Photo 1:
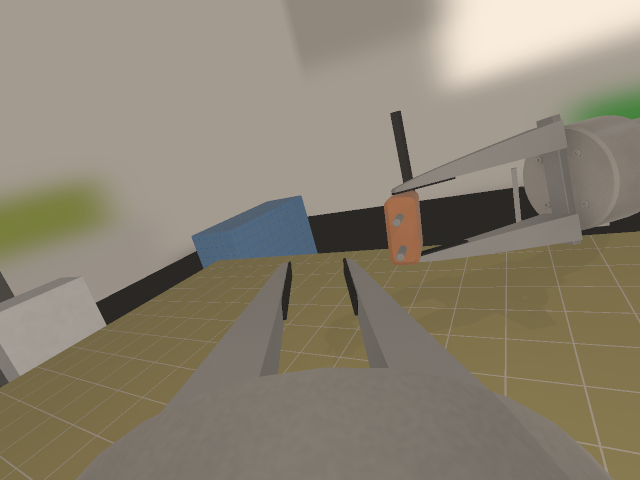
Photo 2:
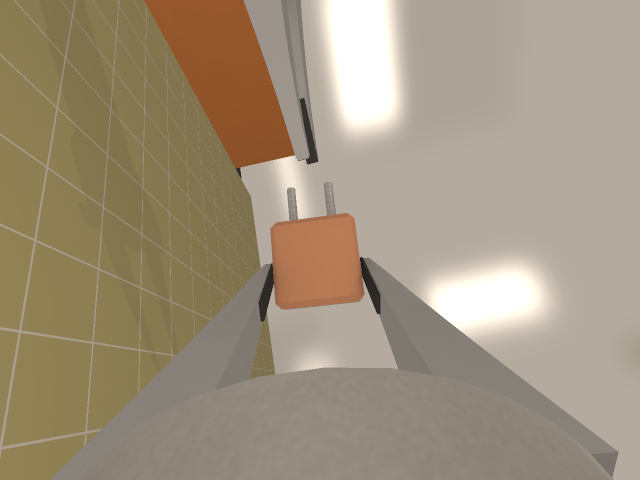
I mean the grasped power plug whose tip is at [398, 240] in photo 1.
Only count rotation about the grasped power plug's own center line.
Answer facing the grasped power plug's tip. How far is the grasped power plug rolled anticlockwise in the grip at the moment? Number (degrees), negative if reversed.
-7
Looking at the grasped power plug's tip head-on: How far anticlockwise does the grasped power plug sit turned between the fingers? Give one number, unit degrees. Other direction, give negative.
-7
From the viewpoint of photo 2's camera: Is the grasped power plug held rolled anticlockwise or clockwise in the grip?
anticlockwise
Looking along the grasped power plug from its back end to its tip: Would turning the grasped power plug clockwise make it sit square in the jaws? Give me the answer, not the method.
yes
